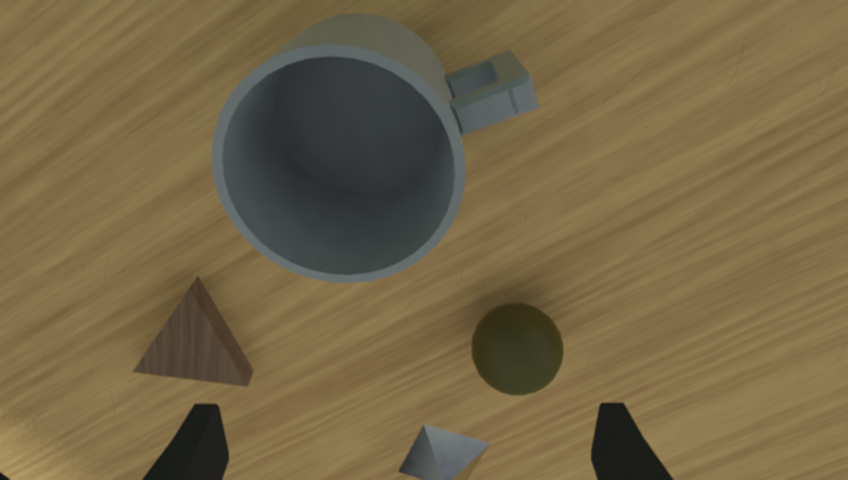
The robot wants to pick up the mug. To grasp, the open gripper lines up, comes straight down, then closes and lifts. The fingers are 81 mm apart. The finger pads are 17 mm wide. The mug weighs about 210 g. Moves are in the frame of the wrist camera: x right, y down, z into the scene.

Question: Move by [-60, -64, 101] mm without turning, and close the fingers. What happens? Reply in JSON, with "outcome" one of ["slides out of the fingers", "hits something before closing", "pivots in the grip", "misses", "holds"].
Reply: {"outcome": "holds"}

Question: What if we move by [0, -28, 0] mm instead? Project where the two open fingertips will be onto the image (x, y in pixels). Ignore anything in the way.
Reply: [224, 303] and [595, 302]
